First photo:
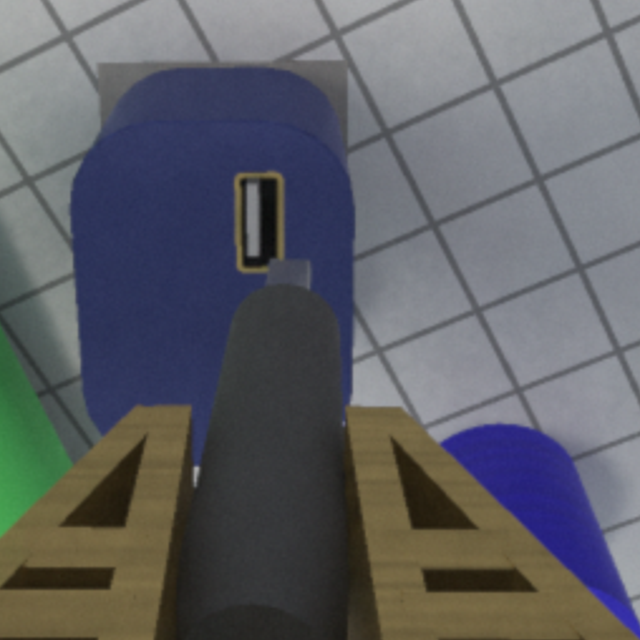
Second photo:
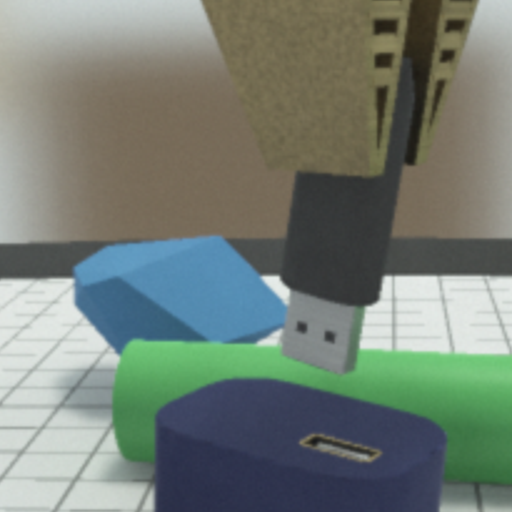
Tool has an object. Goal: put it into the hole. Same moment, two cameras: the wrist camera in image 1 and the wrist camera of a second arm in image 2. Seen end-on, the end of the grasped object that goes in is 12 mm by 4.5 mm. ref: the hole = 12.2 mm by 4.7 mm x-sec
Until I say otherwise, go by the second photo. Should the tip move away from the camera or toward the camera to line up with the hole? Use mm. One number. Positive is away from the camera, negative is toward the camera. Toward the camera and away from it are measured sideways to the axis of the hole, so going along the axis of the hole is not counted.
+1.5

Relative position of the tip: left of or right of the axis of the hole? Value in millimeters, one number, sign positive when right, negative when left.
-4.8

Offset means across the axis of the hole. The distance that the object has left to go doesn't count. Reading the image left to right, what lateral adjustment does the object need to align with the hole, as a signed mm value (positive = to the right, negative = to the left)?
+4.8 mm

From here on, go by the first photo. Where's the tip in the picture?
(289, 310)

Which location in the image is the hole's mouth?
(259, 223)

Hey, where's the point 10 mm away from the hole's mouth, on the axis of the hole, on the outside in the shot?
(257, 259)

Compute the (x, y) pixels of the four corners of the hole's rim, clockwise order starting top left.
(239, 177), (278, 177), (279, 267), (241, 267)

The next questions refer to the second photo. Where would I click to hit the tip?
(317, 362)

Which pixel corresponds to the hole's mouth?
(340, 448)

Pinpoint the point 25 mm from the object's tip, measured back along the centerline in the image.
(341, 213)

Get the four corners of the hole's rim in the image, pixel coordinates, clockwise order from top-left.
(302, 443), (316, 435), (378, 452), (365, 461)

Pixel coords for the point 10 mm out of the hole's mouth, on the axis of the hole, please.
(344, 391)

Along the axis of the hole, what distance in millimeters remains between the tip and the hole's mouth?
15.2 mm

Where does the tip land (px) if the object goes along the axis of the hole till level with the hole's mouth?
(311, 449)

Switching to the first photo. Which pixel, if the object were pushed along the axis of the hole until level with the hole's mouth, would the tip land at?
(288, 249)
